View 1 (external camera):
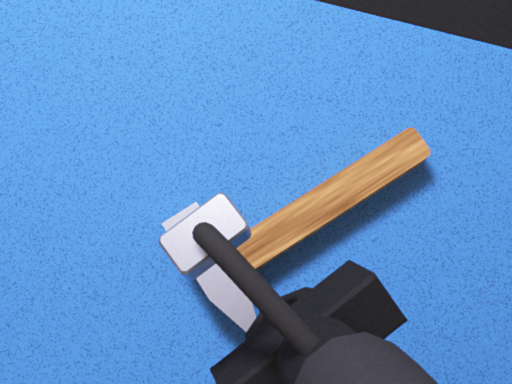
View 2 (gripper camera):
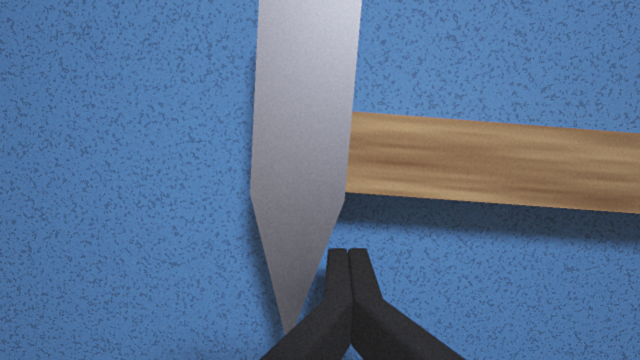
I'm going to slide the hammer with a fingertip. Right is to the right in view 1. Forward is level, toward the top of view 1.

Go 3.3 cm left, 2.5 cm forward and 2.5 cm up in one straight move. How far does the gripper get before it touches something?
About 0.6 cm
